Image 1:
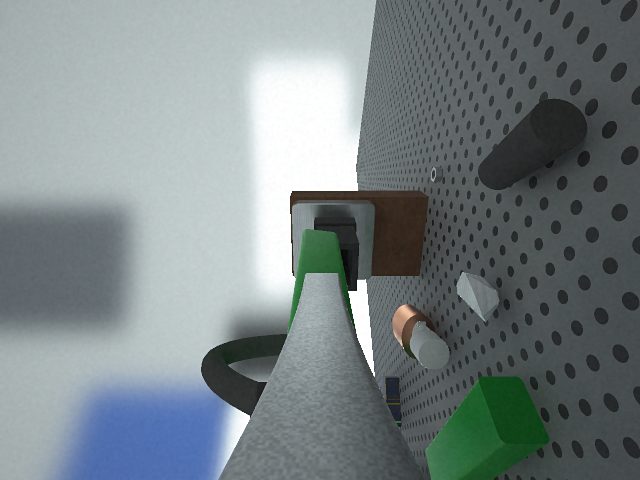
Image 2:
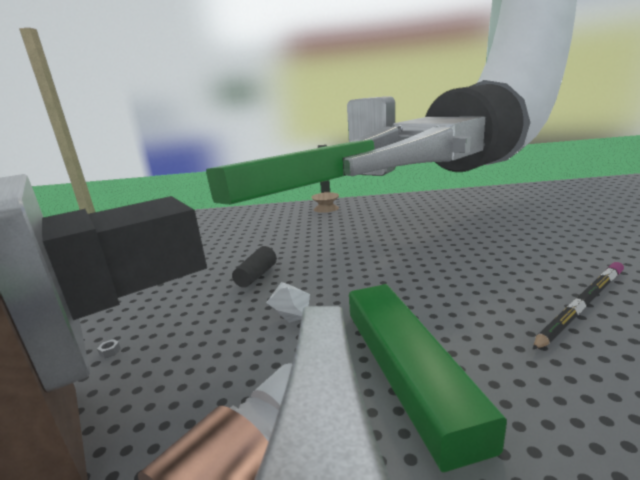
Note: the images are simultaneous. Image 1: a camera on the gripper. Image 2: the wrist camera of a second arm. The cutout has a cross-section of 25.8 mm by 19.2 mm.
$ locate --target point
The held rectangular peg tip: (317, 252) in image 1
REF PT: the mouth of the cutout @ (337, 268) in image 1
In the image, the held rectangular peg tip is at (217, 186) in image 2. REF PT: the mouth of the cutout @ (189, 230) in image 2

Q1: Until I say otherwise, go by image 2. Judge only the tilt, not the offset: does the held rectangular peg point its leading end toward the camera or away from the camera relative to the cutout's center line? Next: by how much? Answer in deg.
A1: Toward, 2 degrees
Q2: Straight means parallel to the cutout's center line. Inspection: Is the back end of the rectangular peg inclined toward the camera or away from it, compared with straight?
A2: The back end is inclined 2° away from the camera.
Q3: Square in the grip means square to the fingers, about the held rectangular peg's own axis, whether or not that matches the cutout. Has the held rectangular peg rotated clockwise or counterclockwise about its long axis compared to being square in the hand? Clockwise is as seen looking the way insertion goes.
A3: Clockwise
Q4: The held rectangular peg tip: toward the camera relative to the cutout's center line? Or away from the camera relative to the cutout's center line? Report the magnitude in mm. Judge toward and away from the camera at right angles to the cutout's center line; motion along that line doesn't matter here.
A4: Away, 17 mm
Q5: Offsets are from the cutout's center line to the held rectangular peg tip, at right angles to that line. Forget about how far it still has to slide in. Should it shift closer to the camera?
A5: Yes
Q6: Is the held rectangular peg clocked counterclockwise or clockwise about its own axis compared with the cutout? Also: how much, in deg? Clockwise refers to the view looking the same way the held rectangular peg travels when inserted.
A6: Clockwise, 7 degrees
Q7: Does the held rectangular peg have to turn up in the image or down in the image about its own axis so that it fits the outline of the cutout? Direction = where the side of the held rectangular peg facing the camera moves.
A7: Down
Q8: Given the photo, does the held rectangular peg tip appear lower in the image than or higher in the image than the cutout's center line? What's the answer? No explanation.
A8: Higher
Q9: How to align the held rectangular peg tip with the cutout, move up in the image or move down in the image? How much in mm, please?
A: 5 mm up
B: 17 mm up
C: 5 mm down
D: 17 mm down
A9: D
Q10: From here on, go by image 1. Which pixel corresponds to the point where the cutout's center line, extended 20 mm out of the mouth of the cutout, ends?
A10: (339, 282)
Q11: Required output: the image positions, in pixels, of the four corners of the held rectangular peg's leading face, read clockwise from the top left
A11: (303, 228), (338, 232), (331, 275), (298, 271)
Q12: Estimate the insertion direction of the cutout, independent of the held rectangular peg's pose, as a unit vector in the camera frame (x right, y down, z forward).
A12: [0.00, -0.35, 0.94]
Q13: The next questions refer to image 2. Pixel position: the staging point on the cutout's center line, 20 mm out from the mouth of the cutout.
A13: (230, 219)
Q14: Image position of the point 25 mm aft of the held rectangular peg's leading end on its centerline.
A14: (259, 177)
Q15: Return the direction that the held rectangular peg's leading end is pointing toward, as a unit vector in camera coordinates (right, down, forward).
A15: [-0.79, 0.28, -0.55]
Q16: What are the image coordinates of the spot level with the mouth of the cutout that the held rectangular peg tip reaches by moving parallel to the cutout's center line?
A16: (170, 196)
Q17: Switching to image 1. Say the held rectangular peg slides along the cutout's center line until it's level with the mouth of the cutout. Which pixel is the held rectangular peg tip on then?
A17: (317, 237)
